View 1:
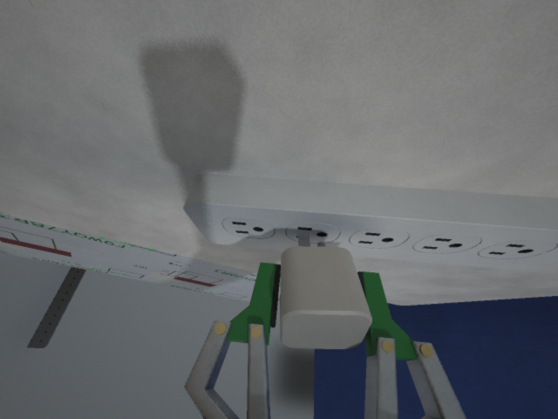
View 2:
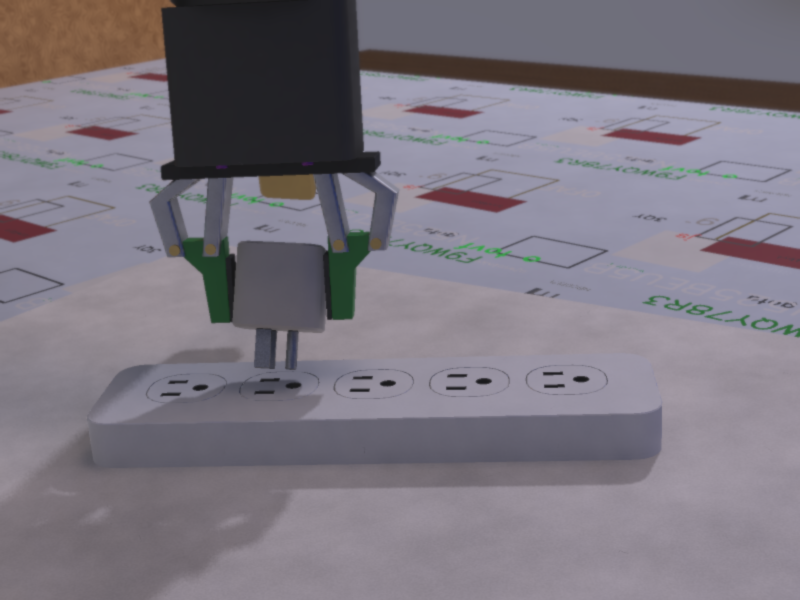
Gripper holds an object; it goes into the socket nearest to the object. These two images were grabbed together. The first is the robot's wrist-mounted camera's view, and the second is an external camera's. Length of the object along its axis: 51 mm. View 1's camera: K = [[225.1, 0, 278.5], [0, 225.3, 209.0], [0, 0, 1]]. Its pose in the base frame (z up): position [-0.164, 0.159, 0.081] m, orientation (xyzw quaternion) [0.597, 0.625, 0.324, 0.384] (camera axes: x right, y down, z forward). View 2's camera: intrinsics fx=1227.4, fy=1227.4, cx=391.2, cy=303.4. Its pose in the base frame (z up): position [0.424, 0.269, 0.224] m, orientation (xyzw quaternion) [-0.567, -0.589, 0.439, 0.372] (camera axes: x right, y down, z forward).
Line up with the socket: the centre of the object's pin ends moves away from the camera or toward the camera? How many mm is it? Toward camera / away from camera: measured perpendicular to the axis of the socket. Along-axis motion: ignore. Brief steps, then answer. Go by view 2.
View 2: leading end at (276, 369), socket at (279, 385)
View 1: leading end at (311, 243), socket at (312, 233)
Let g be the gap along the axis, d the offset away from view 2's camera, and s the offset to the right in view 2
s ≈ -0.4 mm
In view 2 it looks 7.0 mm out along the axis: 0.92 g + 0.39 d = 7.0
In view 1 it looks 6.0 mm out along the axis: 0.91 g - 0.41 d - 0.04 s = 6.0
Solving: g = 7.1 mm, d = 1.2 mm
Answer: 1.2 mm toward
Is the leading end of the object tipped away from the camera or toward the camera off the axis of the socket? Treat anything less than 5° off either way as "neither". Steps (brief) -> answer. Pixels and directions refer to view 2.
If it were straight, the object would be seen about 68° from end-on
It's seen about 90° from end-on
Its back end leans 90 - 68 = 22° away from the camera, so its leading end points toward the camera
Answer: Toward
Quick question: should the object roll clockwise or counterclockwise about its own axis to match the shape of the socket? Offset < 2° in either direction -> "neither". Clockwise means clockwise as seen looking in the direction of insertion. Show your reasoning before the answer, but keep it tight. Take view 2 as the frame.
Across its leading end, its midline runs from (257, 367) to (296, 370)
Matched to the socket, that would run from (257, 367) to (296, 370)
So it's rolled about 0°
Answer: neither
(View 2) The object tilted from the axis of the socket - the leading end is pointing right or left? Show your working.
Leading end at (276, 369)
50 mm back along its center line: (284, 248)
If it were straight, that would be at (265, 253)
The difference has a component of 19.4 px right
At about 2.46 px/mm, that's 19.4 / 2.46 = 7.9 mm
Its back end leans asin(7.9 / 50) = 9° that way, so its leading end points left
Answer: Left
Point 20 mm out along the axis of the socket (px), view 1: (311, 266)
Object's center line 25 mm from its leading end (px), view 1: (316, 279)
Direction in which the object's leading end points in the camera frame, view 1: [0.01, -0.59, 0.81]
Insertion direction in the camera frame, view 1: [0.09, -0.86, 0.49]
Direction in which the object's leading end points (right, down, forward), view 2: [-0.05, 1.00, -0.06]
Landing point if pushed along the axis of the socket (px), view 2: (278, 384)
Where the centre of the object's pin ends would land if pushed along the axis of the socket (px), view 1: (311, 233)
